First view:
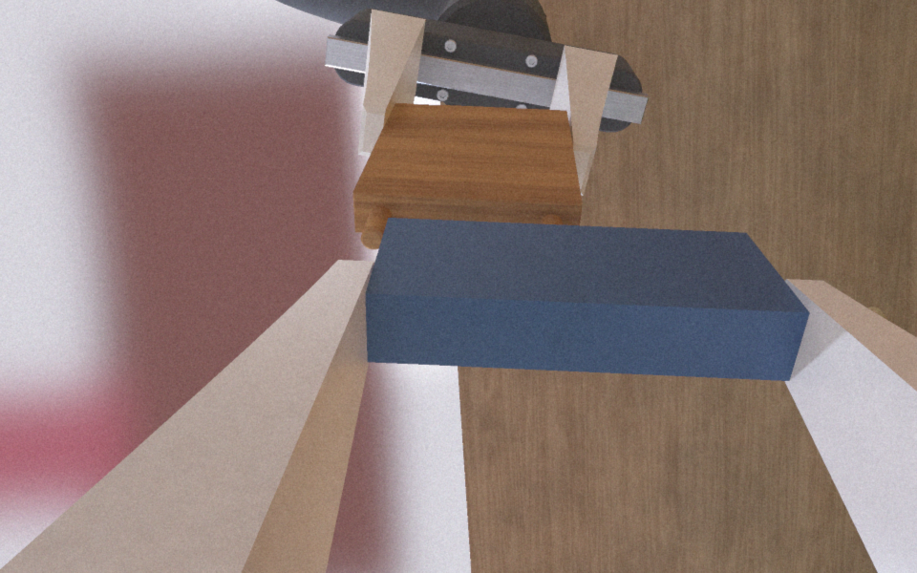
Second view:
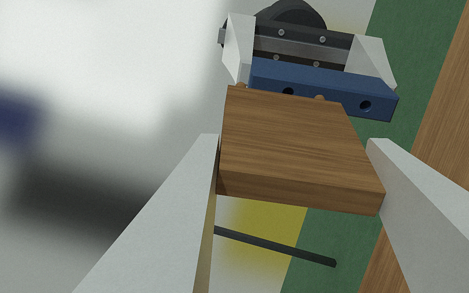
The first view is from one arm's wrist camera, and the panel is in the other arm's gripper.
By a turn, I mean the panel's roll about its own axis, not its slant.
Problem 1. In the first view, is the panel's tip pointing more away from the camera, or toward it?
Toward
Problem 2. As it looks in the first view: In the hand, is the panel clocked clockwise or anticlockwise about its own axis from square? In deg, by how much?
Anticlockwise, 8°
